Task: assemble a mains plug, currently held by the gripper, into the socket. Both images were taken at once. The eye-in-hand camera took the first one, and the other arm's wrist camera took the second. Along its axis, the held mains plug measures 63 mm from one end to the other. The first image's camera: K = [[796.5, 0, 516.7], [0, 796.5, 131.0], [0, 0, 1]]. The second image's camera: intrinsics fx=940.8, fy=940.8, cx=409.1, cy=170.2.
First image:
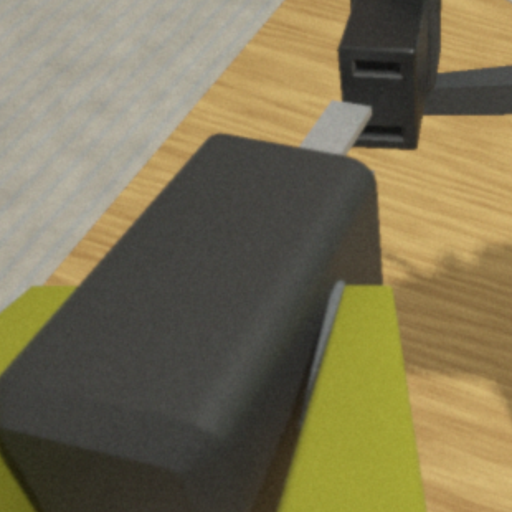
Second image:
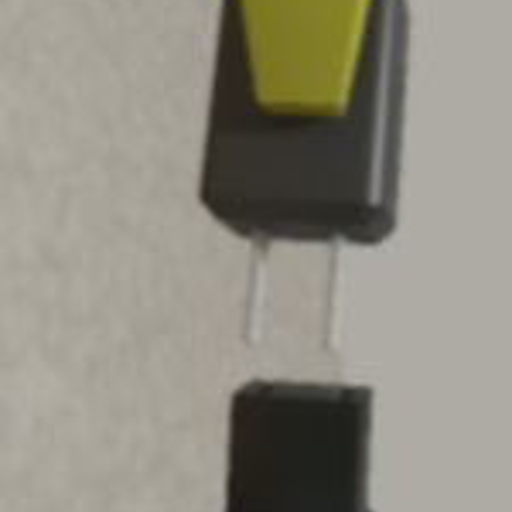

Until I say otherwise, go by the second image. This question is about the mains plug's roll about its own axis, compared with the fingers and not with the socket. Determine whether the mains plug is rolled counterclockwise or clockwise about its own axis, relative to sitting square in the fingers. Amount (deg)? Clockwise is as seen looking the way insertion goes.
Clockwise, 4 degrees
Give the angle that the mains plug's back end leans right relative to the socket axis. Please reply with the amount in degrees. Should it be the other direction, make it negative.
2
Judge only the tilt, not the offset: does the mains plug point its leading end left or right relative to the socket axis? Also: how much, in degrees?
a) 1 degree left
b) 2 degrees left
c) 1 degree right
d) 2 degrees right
b
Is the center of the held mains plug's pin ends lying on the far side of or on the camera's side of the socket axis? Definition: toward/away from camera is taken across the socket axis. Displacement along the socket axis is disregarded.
Far side
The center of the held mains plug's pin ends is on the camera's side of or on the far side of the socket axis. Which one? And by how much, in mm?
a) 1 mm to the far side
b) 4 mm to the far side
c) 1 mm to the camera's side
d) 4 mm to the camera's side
b
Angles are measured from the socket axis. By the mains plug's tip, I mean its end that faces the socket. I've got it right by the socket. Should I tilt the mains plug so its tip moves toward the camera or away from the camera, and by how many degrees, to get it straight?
Tip away from the camera, 12°
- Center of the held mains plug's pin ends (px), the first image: [355, 138]
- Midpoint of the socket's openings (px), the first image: [379, 101]
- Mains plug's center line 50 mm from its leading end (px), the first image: [187, 406]
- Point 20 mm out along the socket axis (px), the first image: [359, 182]
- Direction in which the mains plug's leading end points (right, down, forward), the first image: [0.21, -0.58, 0.79]
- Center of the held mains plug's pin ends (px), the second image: [289, 347]
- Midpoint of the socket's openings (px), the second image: [304, 389]
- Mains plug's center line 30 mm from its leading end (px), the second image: [306, 163]
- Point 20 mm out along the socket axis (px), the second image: [310, 259]
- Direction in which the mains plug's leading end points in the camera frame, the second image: [-0.06, 0.97, -0.25]
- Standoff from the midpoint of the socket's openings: 6 mm
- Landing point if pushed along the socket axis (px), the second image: [287, 384]
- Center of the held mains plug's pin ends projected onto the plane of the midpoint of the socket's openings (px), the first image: [360, 117]
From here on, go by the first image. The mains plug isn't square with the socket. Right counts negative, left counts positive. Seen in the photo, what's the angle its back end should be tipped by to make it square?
-12°
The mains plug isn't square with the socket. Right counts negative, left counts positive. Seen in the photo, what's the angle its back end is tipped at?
12°
